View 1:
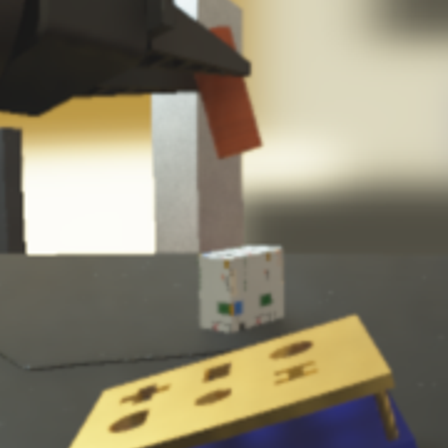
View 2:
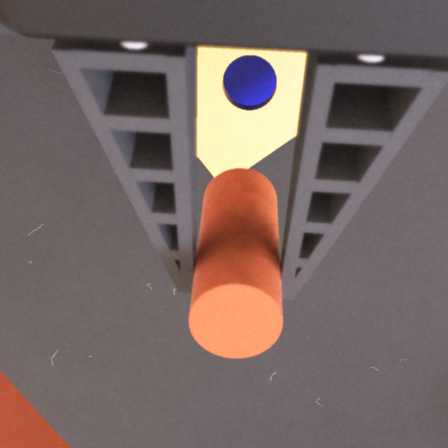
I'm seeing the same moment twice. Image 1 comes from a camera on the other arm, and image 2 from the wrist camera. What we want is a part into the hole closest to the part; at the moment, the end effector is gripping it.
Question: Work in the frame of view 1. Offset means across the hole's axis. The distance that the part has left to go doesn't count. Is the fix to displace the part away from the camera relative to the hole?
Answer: No
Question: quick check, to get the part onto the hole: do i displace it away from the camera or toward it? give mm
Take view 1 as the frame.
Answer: toward the camera, 4 mm
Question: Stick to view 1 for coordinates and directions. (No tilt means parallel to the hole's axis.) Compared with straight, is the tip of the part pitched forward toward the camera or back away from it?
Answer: The tip is pitched forward toward the camera.
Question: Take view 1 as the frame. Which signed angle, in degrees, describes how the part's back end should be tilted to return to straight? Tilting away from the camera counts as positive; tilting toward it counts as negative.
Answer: -2°
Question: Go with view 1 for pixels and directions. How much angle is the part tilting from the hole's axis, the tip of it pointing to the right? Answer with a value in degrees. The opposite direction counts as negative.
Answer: -1
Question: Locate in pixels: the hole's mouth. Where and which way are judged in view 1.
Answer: x=291, y=350
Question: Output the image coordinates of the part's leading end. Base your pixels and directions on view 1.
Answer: x=240, y=152
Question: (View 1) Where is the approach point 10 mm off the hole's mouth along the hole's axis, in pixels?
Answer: x=284, y=329
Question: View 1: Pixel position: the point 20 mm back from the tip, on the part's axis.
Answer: x=228, y=108
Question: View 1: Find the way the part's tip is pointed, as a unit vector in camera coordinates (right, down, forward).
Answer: [0.26, 0.95, 0.18]
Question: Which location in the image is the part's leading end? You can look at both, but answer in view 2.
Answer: x=240, y=201
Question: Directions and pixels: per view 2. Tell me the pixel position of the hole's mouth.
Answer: x=249, y=83
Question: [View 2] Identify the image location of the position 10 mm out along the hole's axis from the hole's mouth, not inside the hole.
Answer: x=249, y=91
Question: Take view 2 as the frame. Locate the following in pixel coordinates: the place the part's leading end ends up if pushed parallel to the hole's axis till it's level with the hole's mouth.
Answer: x=247, y=97
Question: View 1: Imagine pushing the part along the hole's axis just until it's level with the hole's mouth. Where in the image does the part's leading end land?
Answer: x=299, y=345
